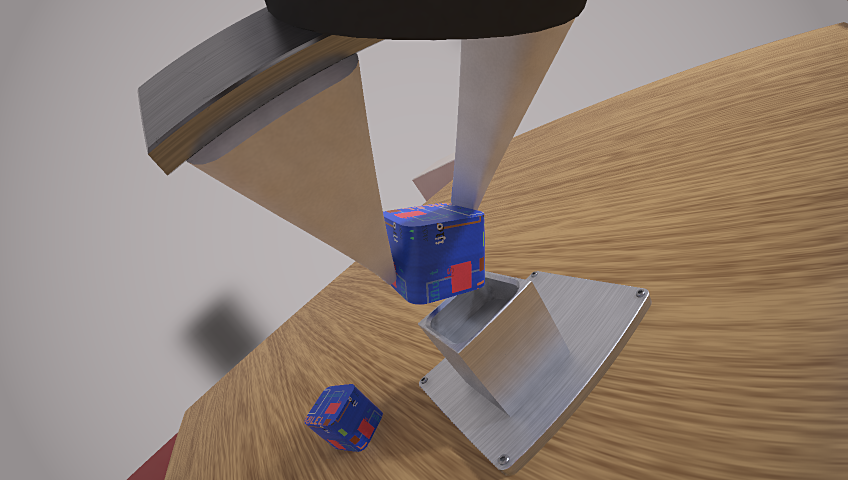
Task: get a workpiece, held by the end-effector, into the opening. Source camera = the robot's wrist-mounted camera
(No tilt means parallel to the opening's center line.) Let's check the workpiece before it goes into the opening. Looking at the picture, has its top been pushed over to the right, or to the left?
Right
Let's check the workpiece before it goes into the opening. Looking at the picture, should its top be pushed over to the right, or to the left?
Left
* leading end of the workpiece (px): [433, 281]
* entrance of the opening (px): [469, 304]
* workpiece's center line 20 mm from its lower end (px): [431, 244]
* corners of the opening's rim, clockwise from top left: [423, 321], [477, 273], [522, 284], [459, 345]
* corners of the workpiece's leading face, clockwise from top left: [381, 276], [448, 261], [490, 285], [413, 307]
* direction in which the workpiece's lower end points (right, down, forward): [0.06, 0.97, 0.25]
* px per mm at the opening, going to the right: 1.9
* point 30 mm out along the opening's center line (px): [440, 261]
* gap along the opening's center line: 24 mm
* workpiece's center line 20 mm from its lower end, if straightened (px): [411, 250]
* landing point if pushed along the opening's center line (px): [457, 313]
